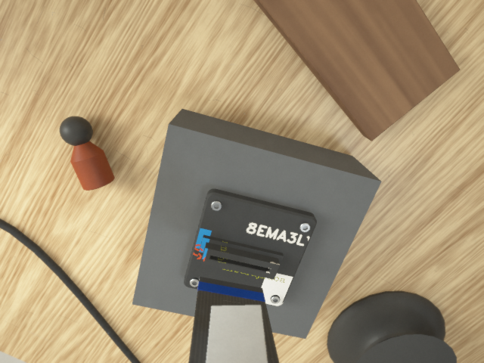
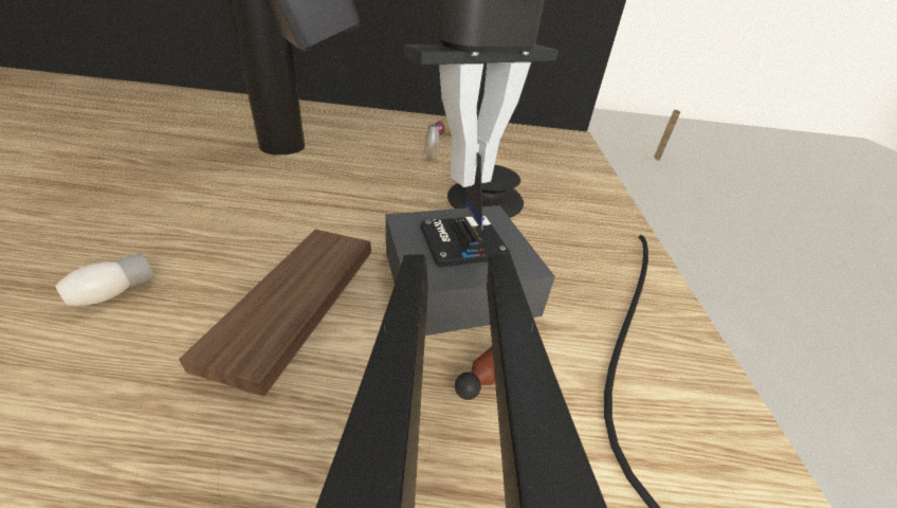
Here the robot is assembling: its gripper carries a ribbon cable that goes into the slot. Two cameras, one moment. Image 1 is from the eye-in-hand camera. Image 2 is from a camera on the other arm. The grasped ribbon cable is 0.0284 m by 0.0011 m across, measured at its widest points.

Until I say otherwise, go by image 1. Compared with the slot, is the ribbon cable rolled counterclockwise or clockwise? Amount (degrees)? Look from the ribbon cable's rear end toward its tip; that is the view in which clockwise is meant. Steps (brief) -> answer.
Across its tip, its midline runs from (199, 277) to (261, 289)
Matched to the slot, that would run from (199, 276) to (261, 290)
So it's rolled about 2° counterclockwise
Answer: Counterclockwise, 2°
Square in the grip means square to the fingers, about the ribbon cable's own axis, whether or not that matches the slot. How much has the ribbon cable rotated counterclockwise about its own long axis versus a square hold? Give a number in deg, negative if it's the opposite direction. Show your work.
Across its tip, its midline runs from (199, 277) to (261, 289)
Square in the fingers, that would run from (198, 284) to (262, 282)
So it's rolled about 14° clockwise
Answer: -14
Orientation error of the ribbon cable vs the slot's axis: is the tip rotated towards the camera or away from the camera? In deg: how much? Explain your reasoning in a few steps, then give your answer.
Tip at (231, 283)
10 mm back along its center line: (231, 296)
If it were straight, that would be at (230, 299)
The difference has a component of 3.1 px towards the camera
At about 1.92 px/mm, that's 3.1 / 1.92 = 1.6 mm
Its rear end leans asin(1.6 / 10) = 9° that way, so its tip points away from the camera
Answer: Away, 9°
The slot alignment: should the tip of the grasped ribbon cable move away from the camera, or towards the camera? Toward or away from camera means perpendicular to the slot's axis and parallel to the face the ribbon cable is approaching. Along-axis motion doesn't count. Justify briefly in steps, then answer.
Image 1: tip at (231, 283), slot at (240, 264)
Image 2: tip at (474, 219), slot at (467, 230)
Let g be the gap along the axis, d the offset away from image 1's camera, and s the offset to the right in image 1
s ≈ -4.4 mm
In image 1 it looks 8.0 mm out along the axis: 0.6 g + 0.8 d + 0.02 s = 8.0
In image 2 it looks 8.3 mm out along the axis: 0.84 g + 0.34 d + 0.42 s = 8.3
Solving: g = 11.5 mm, d = 1.5 mm
Answer: Towards
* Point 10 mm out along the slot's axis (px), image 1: (240, 278)
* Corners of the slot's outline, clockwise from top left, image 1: (210, 255), (270, 269), (269, 272), (209, 259)
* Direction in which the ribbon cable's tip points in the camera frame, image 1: [-0.06, -0.22, 0.97]
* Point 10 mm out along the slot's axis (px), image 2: (469, 218)
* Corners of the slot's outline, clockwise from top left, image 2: (460, 219), (462, 219), (475, 241), (472, 241)
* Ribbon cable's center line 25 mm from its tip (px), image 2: (473, 188)
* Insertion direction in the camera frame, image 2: [-0.08, 0.80, 0.59]
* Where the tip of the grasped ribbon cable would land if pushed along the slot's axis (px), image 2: (472, 232)
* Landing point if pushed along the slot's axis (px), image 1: (231, 267)
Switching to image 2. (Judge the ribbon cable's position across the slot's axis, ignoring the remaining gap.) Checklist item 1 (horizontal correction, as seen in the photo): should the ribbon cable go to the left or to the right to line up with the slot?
Left
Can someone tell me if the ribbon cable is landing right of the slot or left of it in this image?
It's landing right of it.
